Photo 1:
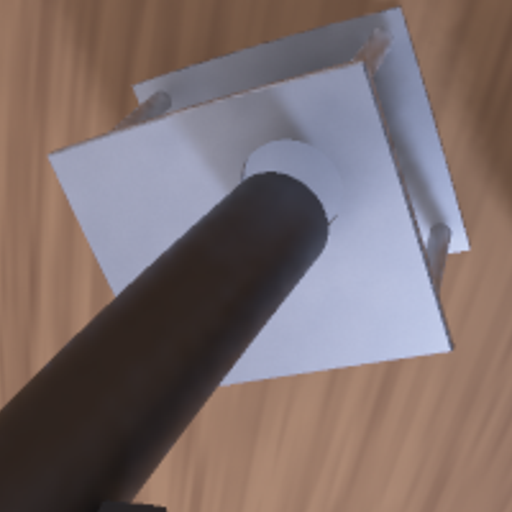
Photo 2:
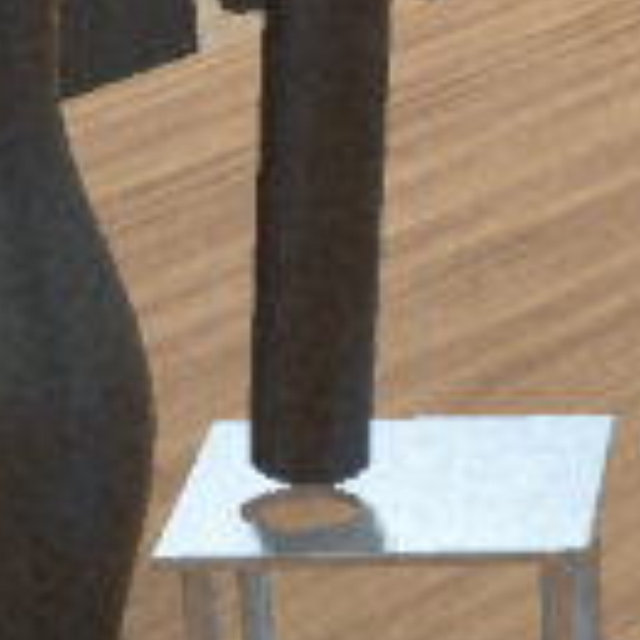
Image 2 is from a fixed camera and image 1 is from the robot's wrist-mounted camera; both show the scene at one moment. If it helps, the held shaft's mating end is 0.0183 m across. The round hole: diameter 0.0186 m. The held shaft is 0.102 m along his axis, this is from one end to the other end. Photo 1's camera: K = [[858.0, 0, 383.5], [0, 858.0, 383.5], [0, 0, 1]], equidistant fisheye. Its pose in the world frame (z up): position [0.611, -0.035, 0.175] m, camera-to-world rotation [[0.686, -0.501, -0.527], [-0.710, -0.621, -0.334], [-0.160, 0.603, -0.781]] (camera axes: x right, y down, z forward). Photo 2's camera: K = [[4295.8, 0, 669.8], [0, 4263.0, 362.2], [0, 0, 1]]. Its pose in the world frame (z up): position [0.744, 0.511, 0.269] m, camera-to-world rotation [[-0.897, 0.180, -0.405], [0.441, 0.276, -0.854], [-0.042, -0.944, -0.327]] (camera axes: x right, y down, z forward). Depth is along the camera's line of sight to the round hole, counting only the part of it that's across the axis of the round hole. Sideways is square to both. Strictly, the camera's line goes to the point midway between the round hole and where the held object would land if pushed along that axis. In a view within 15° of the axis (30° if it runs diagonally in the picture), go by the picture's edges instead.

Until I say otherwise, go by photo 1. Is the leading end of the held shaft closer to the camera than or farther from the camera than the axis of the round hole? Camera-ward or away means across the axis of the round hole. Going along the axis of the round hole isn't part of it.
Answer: Farther
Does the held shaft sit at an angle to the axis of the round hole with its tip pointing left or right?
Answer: Right
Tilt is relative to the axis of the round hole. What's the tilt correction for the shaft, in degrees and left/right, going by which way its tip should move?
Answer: 7° left
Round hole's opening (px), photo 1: (290, 189)
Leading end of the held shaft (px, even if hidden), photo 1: (280, 219)
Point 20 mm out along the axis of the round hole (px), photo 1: (258, 243)
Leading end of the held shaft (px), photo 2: (309, 463)
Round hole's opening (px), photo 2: (300, 507)
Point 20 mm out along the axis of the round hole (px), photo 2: (290, 381)
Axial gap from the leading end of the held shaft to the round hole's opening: 6 mm
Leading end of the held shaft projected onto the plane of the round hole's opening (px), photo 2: (311, 501)
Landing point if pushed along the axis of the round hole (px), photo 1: (289, 204)
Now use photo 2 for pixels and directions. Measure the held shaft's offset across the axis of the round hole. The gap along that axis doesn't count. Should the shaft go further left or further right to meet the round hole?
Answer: left
